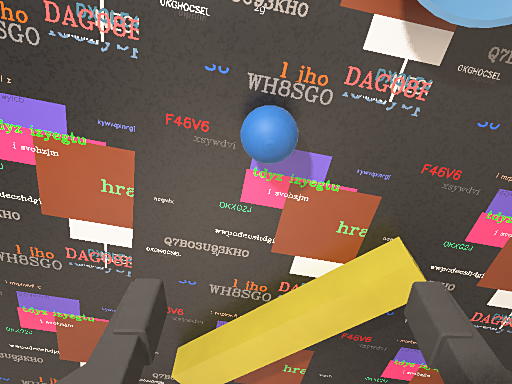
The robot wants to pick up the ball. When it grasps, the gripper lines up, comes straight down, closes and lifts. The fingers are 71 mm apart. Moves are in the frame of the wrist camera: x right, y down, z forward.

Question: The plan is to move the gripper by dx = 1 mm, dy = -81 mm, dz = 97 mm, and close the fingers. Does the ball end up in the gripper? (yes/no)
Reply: no

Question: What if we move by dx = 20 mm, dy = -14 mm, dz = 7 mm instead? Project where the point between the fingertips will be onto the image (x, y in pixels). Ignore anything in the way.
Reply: [346, 244]

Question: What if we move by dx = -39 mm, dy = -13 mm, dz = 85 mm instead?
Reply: [199, 224]
